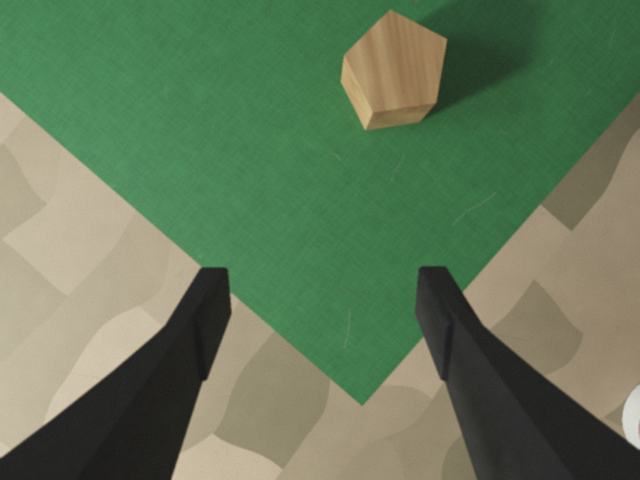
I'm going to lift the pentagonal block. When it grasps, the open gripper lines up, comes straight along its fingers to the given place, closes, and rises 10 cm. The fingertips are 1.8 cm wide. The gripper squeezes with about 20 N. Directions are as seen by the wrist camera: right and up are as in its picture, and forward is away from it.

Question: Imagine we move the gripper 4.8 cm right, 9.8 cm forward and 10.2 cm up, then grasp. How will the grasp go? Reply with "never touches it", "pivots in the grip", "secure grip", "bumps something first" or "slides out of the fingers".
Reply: secure grip

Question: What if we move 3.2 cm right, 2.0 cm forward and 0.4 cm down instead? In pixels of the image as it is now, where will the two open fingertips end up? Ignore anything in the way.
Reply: (315, 294) and (480, 293)

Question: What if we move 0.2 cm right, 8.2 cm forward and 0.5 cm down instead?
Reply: (263, 283) and (387, 283)

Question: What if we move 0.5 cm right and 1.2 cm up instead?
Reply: (243, 259) and (429, 258)

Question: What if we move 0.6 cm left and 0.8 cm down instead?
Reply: (214, 314) and (399, 313)
